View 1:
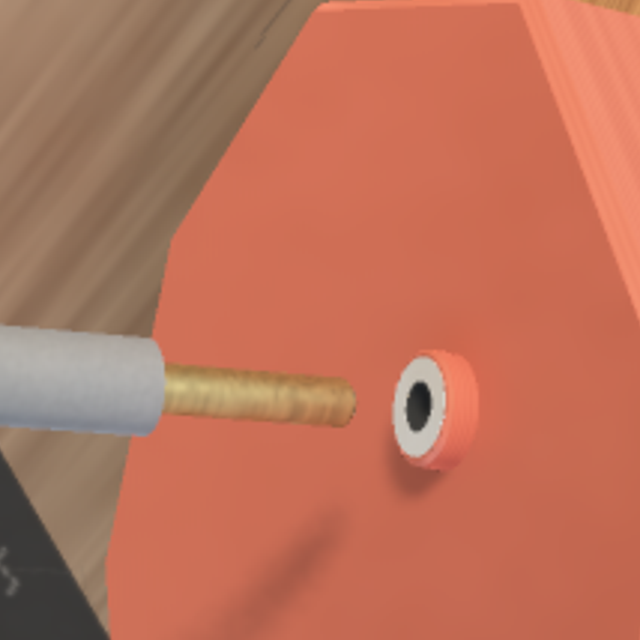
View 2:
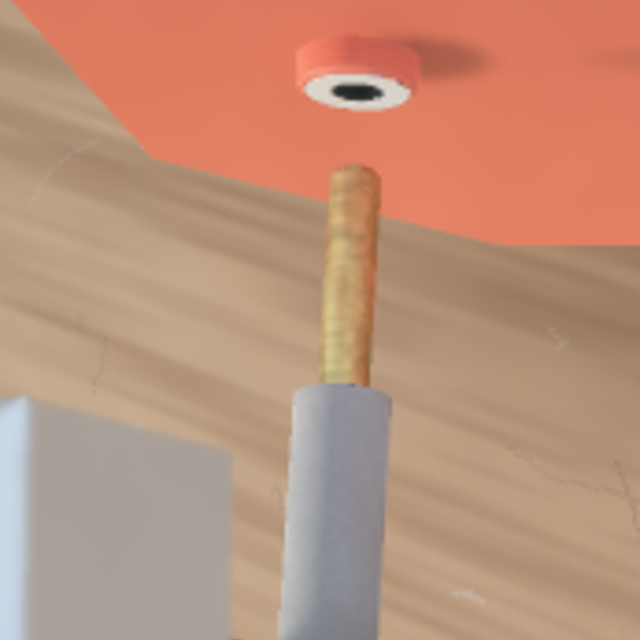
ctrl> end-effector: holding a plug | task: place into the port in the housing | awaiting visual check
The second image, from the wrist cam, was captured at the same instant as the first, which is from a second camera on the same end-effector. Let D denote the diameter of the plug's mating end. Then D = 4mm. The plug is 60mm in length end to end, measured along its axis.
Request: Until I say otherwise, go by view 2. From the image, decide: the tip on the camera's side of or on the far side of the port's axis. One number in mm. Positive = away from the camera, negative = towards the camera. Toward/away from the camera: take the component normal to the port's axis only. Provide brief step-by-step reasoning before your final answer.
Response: View 2: tip at x=356, y=171, port at x=357, y=91
View 1: tip at x=347, y=403, port at x=418, y=406
Let g be the gap along the axis, d the offset away from view 2's camera, and s the offset to the right in view 2
s ≈ 0.3 mm
In view 2 it looks 5.9 mm out along the axis: 0.95 g + 0.32 d = 5.9
In view 1 it looks 0.8 mm across the axis (down is positive): -0.89 d + 0.45 s = 0.8
Solving: g = 6.5 mm, d = -0.7 mm
Answer: -0.7
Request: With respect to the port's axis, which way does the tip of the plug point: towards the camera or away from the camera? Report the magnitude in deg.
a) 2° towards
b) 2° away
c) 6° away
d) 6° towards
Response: c
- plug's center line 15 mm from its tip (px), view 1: x=180, y=389
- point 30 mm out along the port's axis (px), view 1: x=79, y=343
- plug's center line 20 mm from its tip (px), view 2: x=341, y=423
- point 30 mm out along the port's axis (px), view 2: x=335, y=476
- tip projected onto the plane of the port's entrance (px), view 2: x=361, y=89
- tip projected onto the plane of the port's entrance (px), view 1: x=417, y=416
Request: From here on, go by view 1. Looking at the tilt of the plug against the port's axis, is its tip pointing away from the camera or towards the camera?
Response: away
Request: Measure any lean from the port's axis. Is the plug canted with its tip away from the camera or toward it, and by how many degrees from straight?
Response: Tip away from the camera, 3°
